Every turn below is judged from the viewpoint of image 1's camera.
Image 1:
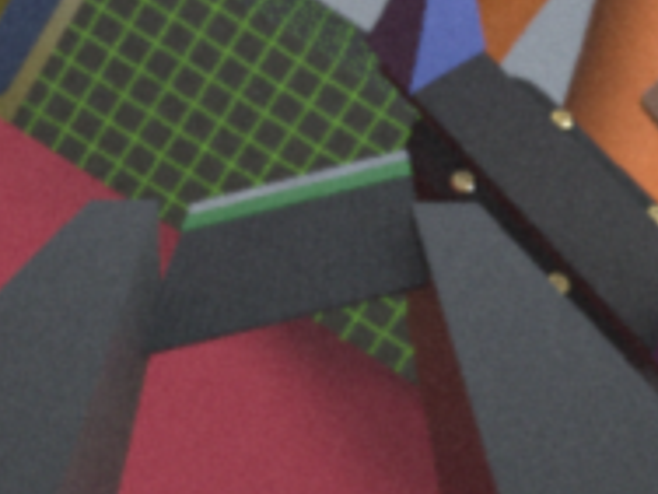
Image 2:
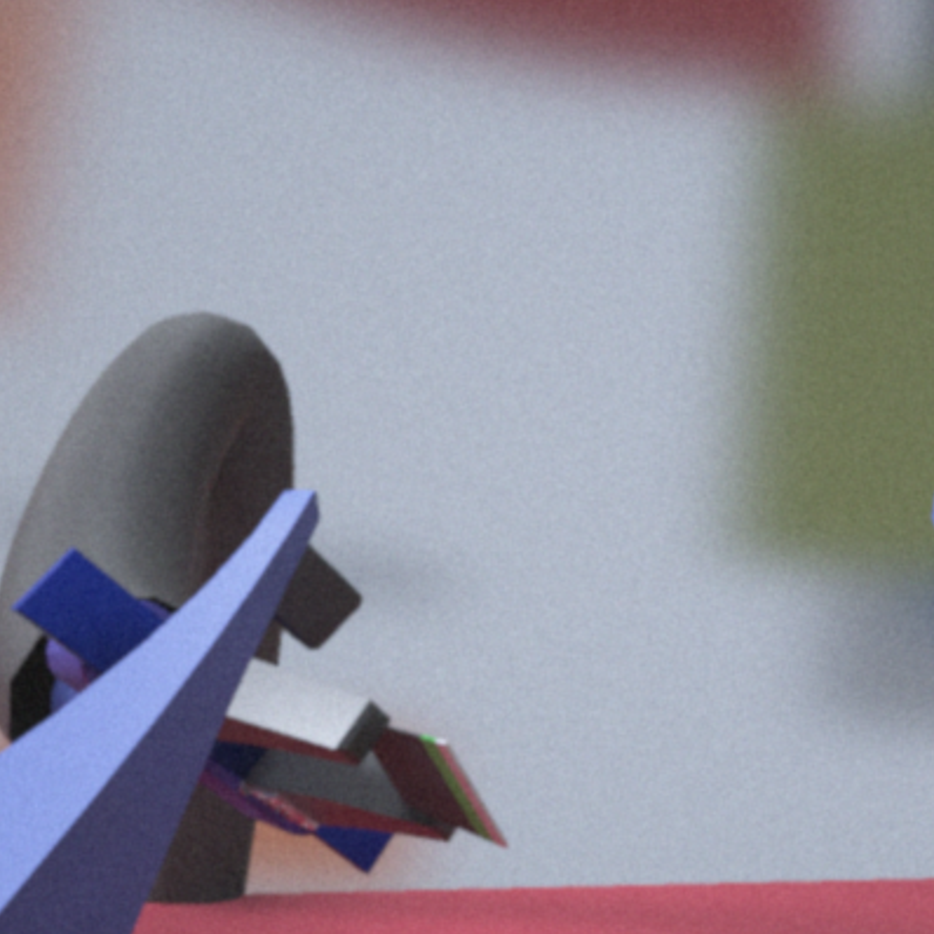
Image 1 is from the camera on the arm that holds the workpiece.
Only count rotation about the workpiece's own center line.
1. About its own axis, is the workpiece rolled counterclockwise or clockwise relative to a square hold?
Counterclockwise
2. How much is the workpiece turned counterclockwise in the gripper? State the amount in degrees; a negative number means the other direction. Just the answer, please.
16
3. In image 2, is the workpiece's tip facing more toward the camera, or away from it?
Toward
